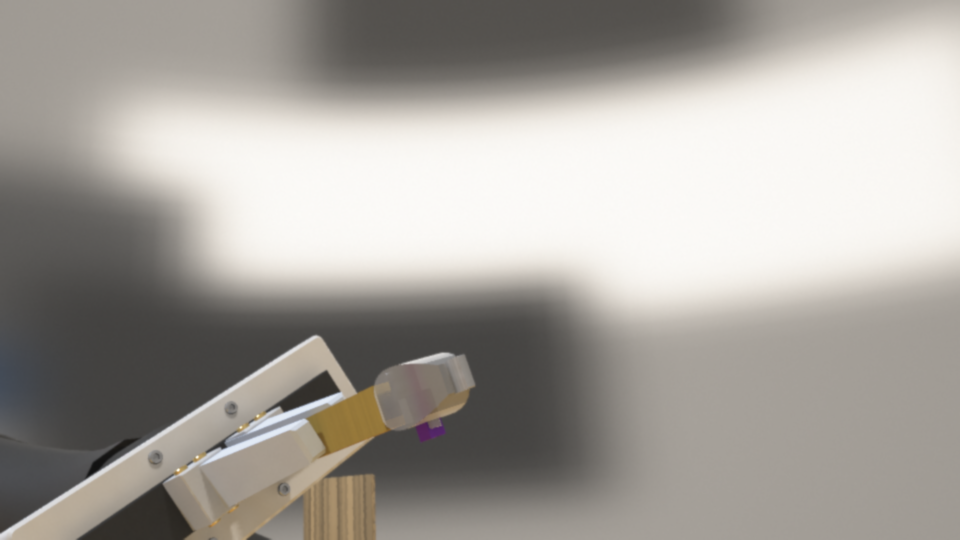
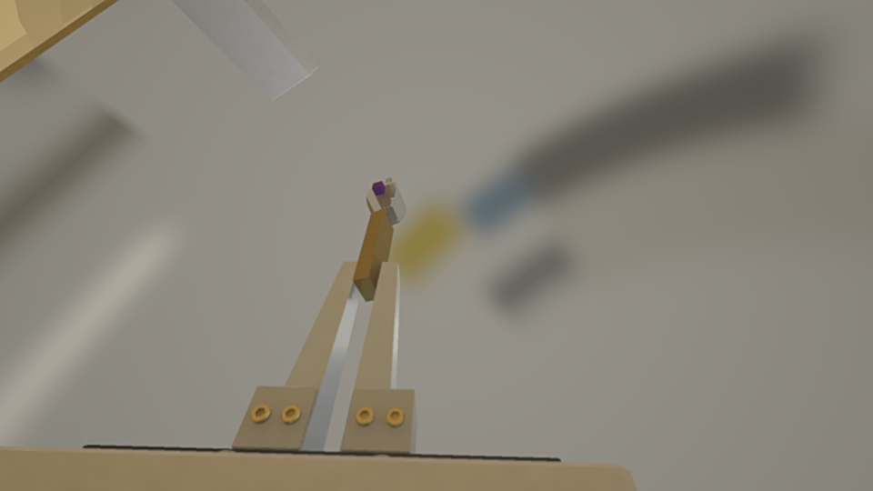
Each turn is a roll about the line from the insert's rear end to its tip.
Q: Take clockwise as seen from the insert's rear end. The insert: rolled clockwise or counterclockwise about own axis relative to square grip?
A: counterclockwise
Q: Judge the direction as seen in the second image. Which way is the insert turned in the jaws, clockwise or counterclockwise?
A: counterclockwise
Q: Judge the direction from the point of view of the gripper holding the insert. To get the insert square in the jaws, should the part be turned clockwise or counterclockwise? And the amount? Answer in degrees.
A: clockwise, 17°
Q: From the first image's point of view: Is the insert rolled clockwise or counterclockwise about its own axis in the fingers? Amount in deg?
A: clockwise, 17°
